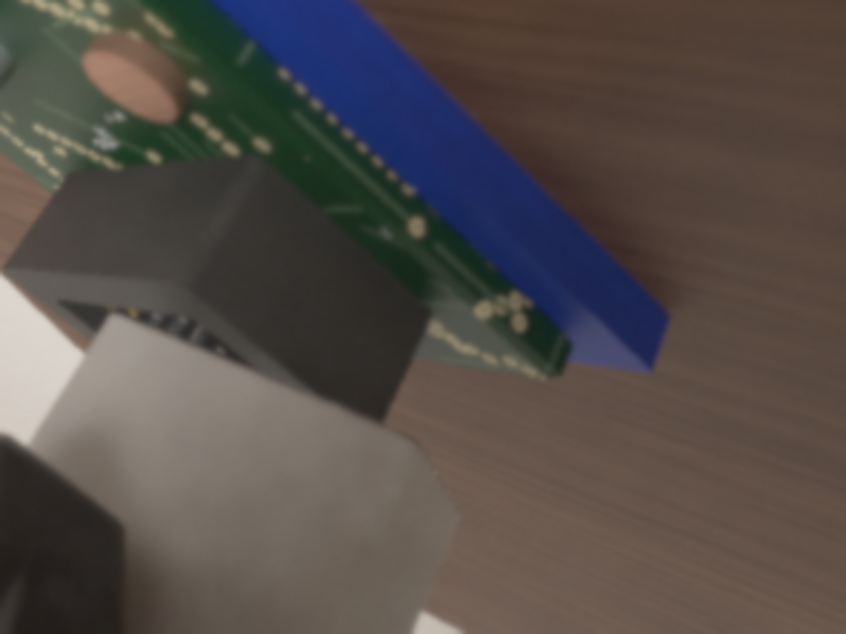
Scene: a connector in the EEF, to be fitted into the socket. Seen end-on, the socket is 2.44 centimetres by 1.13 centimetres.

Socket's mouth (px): (165, 347)
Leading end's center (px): (276, 406)
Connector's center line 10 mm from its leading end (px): (198, 556)
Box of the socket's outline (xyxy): [52, 298, 302, 407]
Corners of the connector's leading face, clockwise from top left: (107, 307), (421, 438), (465, 517), (169, 383)
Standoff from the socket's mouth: 3 mm
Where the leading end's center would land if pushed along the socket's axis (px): (295, 371)
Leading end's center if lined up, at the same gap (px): (148, 376)
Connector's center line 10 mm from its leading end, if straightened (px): (199, 557)
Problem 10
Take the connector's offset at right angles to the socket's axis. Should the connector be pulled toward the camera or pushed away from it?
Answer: pushed
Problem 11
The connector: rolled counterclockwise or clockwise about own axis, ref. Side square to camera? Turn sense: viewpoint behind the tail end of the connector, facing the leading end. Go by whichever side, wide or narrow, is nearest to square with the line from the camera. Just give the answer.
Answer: Counterclockwise
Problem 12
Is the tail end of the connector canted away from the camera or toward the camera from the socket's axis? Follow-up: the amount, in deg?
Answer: Toward, 2°
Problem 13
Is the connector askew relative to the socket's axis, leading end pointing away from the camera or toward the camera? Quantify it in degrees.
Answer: Away, 2°
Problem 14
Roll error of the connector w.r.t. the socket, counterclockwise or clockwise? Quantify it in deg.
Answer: Clockwise, 27°
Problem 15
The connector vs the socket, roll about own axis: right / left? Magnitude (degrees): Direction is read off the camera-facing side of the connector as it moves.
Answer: Right, 27°
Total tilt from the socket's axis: 2°
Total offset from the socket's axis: 18 mm
